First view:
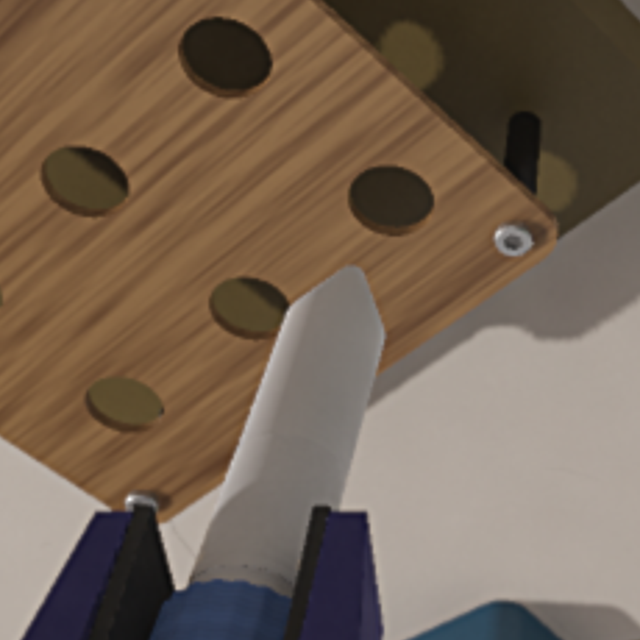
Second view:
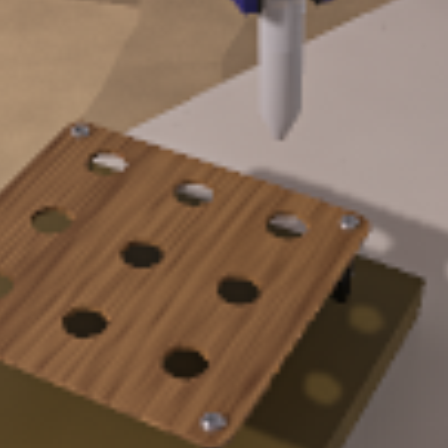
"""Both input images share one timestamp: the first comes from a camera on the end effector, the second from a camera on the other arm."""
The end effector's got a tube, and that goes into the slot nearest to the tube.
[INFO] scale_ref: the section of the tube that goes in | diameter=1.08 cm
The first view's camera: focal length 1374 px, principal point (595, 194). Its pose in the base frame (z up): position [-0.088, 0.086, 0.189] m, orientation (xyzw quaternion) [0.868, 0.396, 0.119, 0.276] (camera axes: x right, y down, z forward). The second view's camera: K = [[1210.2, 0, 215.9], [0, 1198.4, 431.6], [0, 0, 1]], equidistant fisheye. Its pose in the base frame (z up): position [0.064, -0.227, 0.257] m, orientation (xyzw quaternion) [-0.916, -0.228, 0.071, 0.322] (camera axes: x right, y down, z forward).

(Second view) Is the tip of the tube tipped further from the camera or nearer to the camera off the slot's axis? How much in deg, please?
1° further
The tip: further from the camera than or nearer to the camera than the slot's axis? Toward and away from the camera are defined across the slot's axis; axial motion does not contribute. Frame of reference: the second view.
Further
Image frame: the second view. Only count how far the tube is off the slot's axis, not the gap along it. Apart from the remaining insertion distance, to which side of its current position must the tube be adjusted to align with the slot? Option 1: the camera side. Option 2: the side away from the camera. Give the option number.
1
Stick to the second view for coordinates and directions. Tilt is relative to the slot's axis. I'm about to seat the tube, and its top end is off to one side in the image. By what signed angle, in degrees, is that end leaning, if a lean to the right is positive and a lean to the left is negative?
-2°
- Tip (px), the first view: (352, 274)
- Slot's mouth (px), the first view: (391, 201)
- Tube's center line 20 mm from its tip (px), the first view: (313, 397)
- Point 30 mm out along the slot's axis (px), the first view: (355, 355)
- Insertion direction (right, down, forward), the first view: [0.01, -0.57, 0.82]
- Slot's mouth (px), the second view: (286, 224)
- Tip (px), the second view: (279, 138)
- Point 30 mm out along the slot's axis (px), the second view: (293, 136)
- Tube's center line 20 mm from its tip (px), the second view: (280, 75)
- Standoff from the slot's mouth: 24 mm
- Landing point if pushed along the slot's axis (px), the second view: (274, 209)
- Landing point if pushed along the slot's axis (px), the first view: (382, 155)
